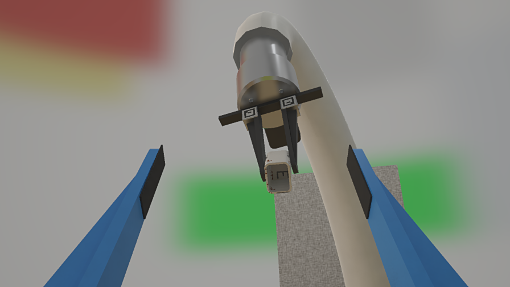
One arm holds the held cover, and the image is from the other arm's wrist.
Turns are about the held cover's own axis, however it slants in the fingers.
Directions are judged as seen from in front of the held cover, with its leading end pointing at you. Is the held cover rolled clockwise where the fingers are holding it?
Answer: yes
